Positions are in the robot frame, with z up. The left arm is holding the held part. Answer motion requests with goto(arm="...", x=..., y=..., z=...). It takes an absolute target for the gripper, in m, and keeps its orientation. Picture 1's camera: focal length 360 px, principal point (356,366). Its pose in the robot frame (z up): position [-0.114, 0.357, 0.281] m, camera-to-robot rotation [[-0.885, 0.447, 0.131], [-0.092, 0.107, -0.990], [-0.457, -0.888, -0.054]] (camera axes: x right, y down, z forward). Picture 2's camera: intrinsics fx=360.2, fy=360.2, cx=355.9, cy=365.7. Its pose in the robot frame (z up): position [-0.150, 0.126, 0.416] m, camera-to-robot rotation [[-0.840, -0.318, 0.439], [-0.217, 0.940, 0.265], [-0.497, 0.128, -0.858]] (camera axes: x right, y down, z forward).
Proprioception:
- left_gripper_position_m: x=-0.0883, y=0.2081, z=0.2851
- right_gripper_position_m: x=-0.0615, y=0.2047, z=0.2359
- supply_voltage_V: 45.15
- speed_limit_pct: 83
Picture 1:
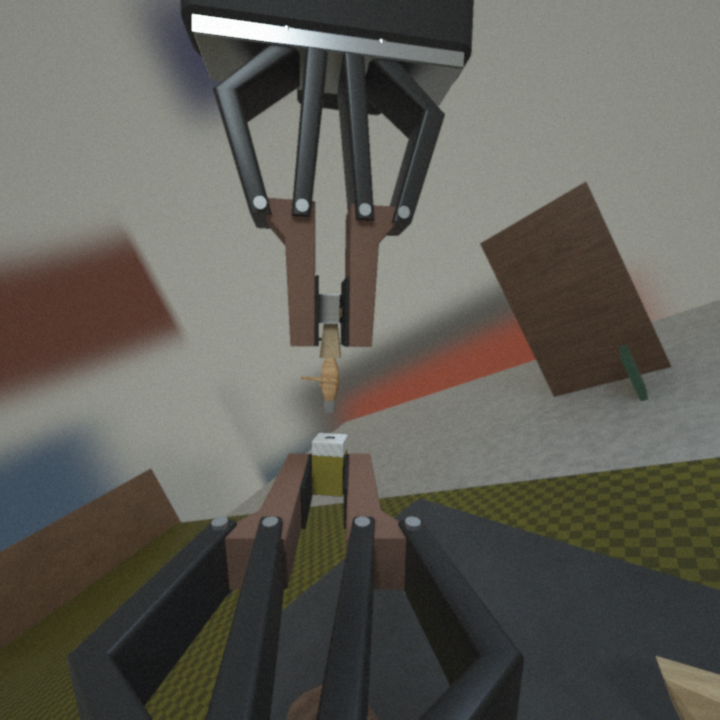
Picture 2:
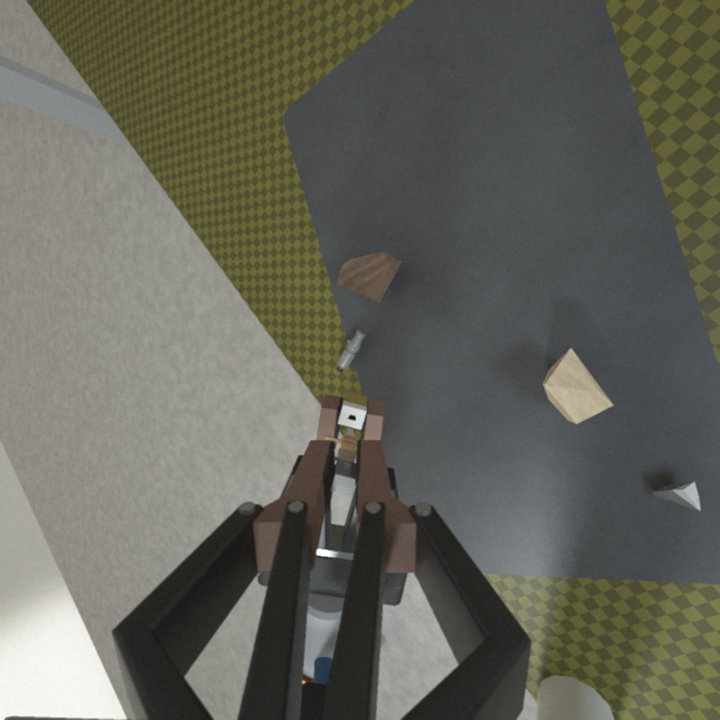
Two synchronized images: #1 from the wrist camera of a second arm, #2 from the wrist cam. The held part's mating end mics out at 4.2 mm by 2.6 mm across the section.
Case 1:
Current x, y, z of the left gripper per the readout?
x=-0.0883, y=0.2081, z=0.2851
